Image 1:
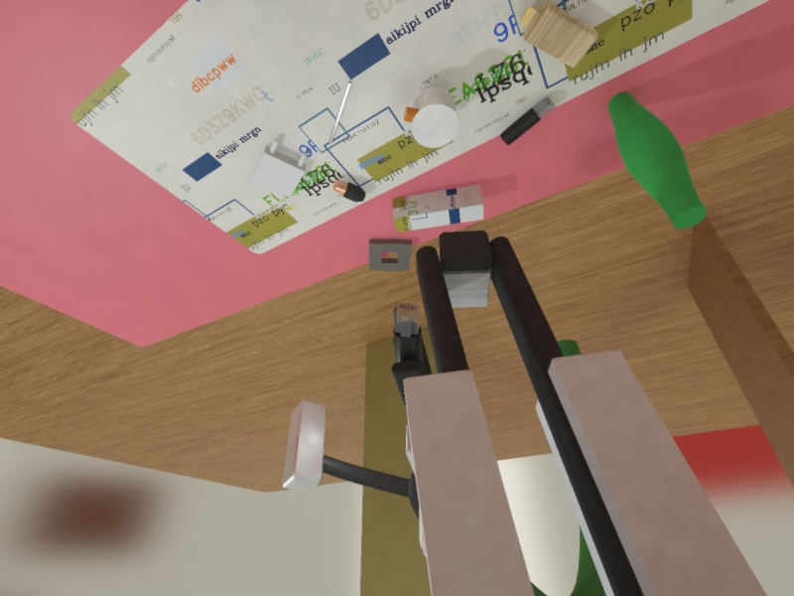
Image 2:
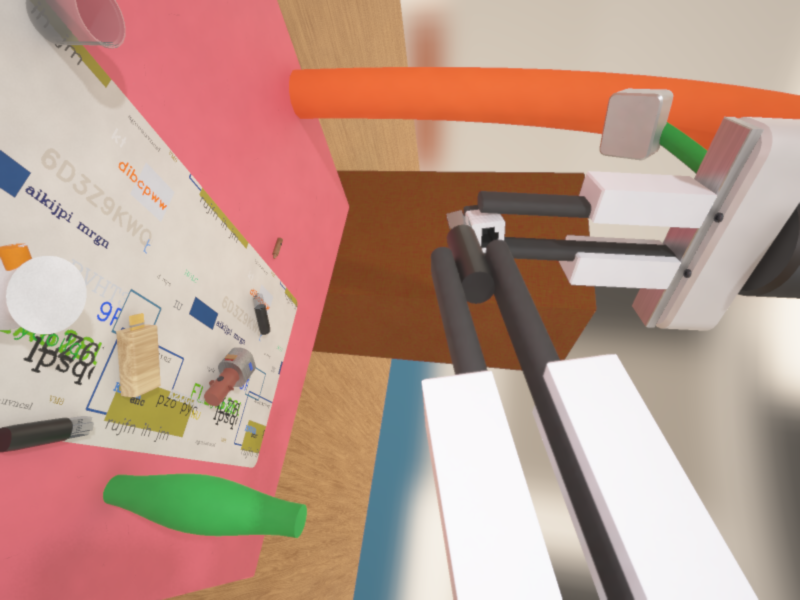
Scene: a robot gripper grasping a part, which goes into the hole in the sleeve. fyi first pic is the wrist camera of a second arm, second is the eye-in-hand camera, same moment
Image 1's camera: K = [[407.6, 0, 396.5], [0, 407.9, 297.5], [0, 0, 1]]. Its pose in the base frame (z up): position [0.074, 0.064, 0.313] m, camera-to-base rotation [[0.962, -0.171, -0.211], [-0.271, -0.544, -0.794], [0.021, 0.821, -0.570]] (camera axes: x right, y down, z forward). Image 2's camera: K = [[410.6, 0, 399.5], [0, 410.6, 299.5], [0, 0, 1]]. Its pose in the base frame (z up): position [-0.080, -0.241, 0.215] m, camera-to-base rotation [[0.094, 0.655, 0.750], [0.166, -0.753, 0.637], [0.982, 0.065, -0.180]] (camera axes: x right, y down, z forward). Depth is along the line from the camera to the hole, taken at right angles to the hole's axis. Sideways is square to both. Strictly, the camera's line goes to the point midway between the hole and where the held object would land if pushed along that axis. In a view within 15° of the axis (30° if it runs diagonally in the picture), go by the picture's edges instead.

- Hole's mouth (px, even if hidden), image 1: (462,292)
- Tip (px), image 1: (406,308)
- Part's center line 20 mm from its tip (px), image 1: (407,335)
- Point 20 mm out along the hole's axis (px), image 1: (461,328)
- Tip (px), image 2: (456,223)
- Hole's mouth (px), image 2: (487,237)
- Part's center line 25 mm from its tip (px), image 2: (465,251)
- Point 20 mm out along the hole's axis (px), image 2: (498,257)
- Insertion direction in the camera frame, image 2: [-0.08, -0.60, 0.80]
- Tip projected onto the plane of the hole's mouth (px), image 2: (446,199)
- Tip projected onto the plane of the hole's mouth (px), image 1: (402,263)
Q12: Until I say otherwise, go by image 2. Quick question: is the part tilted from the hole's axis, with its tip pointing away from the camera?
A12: Yes
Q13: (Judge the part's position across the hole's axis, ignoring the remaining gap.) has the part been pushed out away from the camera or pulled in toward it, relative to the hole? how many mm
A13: pulled in toward the camera, 30.8 mm
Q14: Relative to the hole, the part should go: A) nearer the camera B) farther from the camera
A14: B
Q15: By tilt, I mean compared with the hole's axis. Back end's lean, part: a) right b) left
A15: b
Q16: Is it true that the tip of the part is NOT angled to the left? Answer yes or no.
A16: yes
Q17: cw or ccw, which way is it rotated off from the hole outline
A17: ccw
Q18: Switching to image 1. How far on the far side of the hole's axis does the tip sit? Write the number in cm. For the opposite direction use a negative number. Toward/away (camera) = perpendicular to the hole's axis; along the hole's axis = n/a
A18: +2.12
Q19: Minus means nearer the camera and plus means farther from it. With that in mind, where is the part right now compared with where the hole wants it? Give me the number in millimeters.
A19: +21.2 mm
